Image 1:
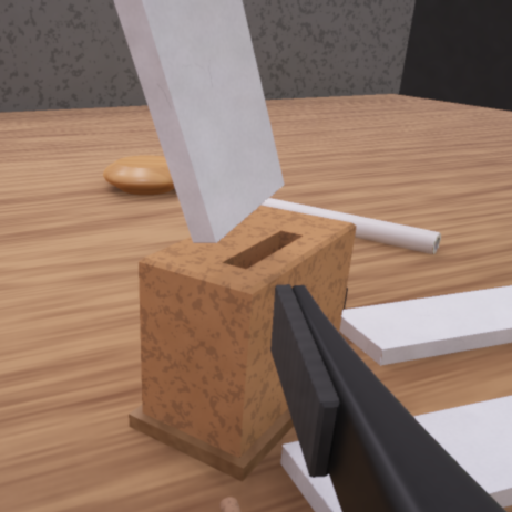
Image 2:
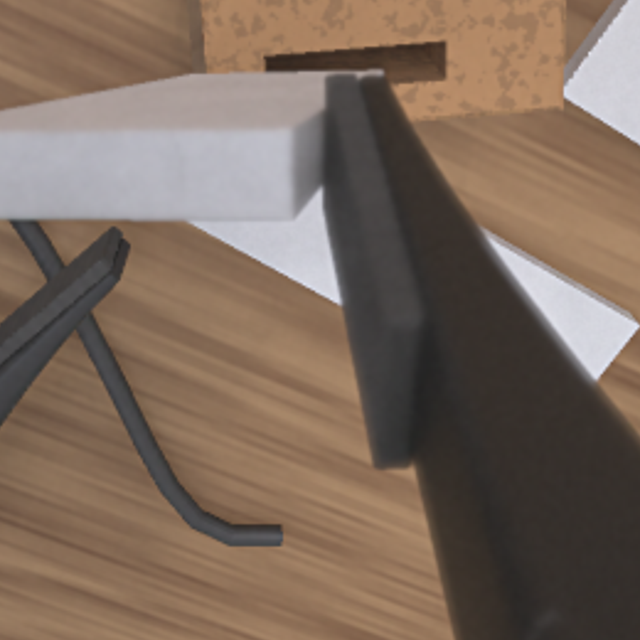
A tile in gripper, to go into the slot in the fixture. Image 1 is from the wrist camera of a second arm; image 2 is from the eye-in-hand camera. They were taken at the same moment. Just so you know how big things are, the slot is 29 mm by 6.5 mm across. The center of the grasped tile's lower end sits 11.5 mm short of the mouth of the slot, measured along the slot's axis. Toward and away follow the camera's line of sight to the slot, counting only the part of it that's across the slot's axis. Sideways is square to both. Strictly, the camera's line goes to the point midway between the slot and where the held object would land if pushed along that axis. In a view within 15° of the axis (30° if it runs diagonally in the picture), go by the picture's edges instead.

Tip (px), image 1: (241, 213)
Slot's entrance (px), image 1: (265, 248)
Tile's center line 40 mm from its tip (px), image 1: (186, 13)
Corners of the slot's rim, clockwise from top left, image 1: (221, 262), (281, 230), (303, 235), (246, 269)
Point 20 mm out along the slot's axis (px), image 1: (272, 163)
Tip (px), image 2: (287, 92)
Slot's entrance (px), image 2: (356, 68)
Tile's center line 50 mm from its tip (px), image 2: (221, 119)
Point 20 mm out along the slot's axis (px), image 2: (376, 104)
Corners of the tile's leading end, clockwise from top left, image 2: (193, 73), (383, 70), (383, 111), (194, 113)
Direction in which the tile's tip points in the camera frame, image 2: [0.20, -0.12, 0.97]
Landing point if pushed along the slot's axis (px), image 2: (280, 72)
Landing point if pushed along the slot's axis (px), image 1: (238, 262)
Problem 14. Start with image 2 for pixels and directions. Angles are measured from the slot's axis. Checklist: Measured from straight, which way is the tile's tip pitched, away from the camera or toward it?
The tip is pitched 17° away from the camera.
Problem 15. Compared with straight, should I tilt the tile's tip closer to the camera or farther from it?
Closer to the camera.
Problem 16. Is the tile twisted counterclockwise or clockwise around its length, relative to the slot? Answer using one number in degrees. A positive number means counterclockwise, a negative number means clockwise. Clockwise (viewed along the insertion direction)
-2
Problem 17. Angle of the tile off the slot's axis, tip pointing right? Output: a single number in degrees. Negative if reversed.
7
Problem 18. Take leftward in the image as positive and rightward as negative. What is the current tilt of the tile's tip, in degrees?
-7°
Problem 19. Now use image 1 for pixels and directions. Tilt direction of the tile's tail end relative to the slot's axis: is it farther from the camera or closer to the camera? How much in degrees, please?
Closer, 5°
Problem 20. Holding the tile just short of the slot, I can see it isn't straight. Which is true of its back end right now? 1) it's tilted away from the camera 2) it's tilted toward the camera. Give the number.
2
